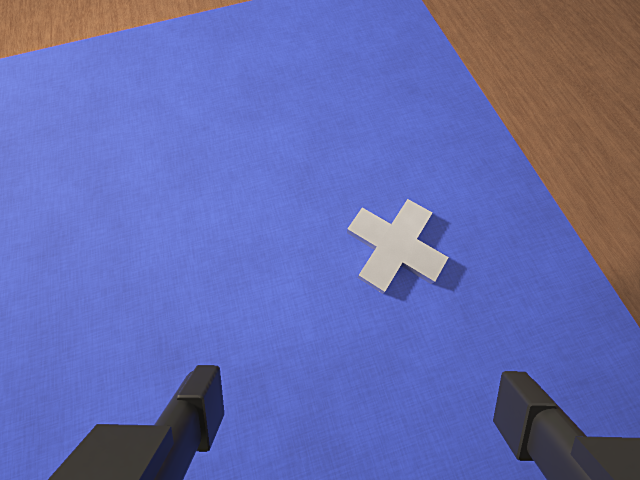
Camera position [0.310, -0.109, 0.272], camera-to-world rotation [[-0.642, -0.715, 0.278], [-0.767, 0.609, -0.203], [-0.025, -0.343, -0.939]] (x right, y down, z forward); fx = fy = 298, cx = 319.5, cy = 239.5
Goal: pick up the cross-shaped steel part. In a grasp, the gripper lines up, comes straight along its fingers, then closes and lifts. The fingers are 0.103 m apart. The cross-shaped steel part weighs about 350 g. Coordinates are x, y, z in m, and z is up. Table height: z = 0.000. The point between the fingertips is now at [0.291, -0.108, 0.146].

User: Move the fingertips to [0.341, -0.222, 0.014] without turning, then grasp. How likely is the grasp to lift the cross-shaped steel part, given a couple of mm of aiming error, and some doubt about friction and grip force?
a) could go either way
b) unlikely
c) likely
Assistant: b

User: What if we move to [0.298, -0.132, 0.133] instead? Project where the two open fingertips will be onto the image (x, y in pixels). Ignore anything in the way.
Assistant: [268, 333] and [502, 337]

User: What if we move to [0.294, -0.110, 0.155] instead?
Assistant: [214, 380] and [507, 386]

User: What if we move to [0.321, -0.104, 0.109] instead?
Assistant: [208, 336] and [405, 339]

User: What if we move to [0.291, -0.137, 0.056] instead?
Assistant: [301, 342] and [453, 345]

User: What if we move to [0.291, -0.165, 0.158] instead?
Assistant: [337, 288] and [612, 291]

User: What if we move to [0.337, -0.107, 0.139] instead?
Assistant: [168, 300] and [401, 303]
